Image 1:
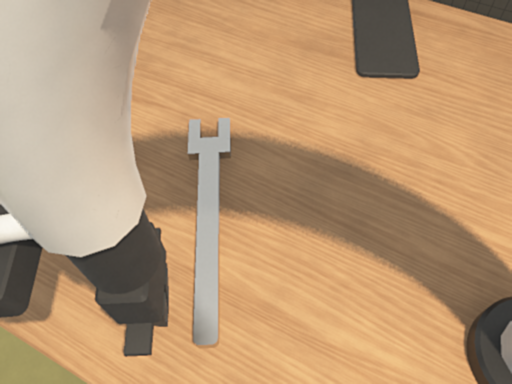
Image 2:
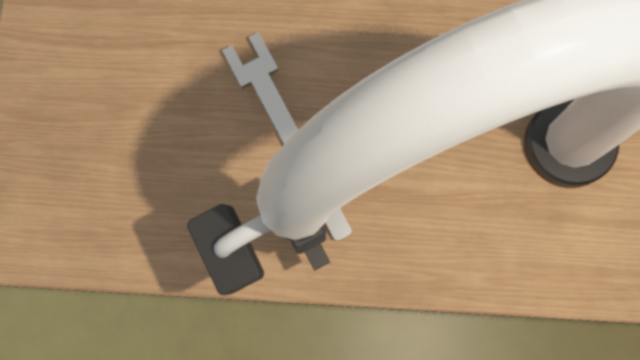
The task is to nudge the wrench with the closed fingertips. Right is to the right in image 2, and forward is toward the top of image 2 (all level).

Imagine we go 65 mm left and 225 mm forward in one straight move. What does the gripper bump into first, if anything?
The wrench
